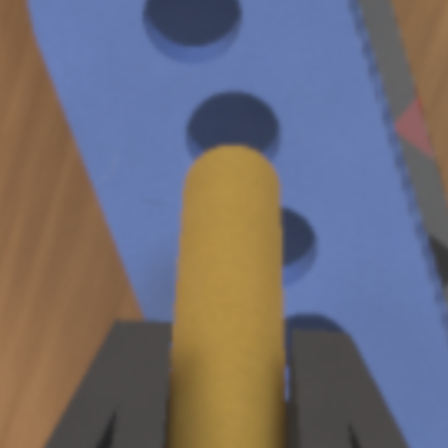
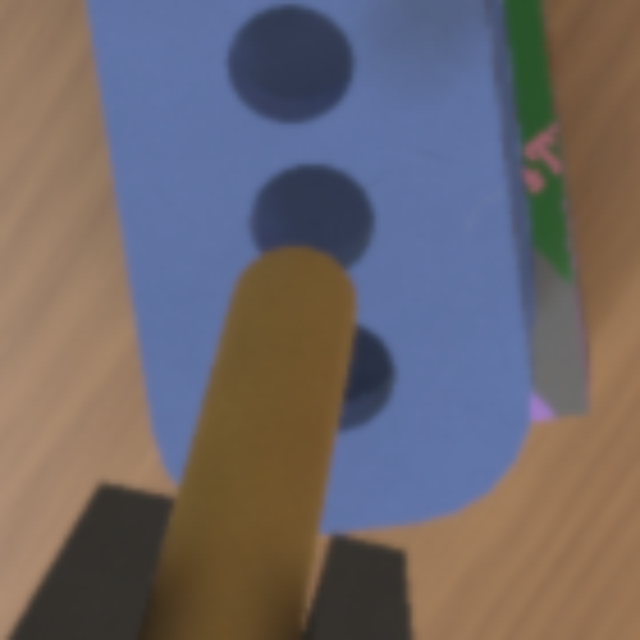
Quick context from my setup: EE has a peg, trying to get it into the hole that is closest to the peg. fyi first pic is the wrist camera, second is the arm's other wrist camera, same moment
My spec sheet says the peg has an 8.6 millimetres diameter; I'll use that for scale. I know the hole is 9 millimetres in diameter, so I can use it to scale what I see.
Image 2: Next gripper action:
It's lined up and straight, so guide it straight in.
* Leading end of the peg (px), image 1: (231, 190)
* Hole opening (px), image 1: (233, 136)
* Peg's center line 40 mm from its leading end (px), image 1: (226, 427)
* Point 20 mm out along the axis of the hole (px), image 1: (231, 229)
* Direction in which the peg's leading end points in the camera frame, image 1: [0.05, -0.55, 0.83]
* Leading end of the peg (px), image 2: (294, 305)
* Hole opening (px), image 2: (312, 222)
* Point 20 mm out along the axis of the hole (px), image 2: (282, 358)
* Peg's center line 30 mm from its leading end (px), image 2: (238, 556)
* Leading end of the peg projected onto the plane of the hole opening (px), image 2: (312, 223)
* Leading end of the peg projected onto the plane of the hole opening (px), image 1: (233, 135)
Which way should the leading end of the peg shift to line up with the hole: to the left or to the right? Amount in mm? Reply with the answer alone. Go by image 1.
0.0 mm
